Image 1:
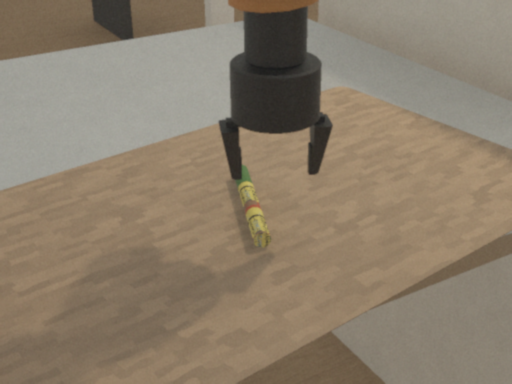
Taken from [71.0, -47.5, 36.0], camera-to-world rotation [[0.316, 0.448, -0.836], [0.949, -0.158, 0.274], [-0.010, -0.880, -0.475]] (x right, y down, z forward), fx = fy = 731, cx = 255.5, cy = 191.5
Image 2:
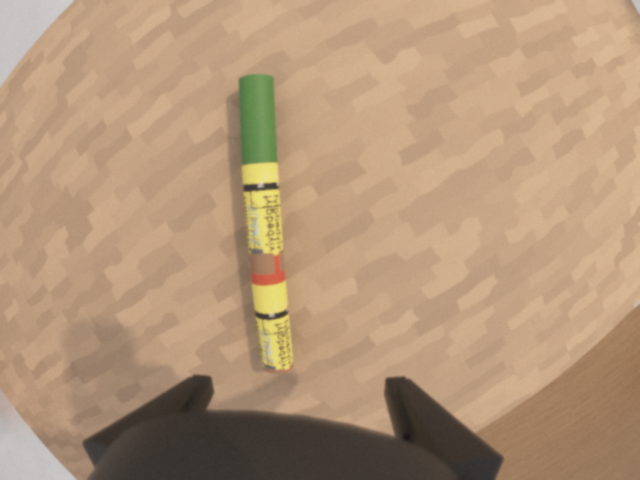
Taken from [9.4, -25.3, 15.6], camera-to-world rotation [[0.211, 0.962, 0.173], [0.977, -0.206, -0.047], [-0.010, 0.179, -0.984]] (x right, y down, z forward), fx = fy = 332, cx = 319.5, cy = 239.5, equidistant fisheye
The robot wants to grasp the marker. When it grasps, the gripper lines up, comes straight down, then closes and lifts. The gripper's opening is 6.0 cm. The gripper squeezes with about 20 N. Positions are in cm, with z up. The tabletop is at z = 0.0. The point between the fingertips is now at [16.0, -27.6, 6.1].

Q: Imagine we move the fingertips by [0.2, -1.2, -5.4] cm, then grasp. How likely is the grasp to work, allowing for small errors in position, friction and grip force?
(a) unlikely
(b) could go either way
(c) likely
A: c

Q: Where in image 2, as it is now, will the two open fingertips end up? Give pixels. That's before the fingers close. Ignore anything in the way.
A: [224, 330] and [343, 331]

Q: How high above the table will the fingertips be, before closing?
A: 0.7 cm

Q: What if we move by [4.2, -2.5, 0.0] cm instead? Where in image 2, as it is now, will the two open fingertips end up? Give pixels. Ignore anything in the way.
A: [196, 463] and [335, 473]
